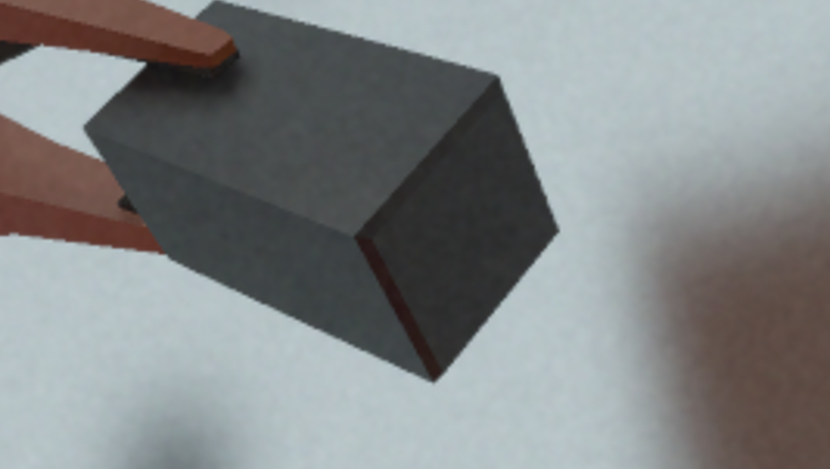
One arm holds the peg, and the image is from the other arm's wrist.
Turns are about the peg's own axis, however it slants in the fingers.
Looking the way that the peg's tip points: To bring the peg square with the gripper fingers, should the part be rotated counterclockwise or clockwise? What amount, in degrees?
counterclockwise, 11 degrees
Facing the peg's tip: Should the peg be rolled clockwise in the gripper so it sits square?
yes
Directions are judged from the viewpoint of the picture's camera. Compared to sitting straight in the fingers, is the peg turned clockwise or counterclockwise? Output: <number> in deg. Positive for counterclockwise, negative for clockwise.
+11
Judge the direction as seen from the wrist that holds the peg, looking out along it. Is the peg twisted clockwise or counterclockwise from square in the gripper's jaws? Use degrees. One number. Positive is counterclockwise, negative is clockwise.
-11
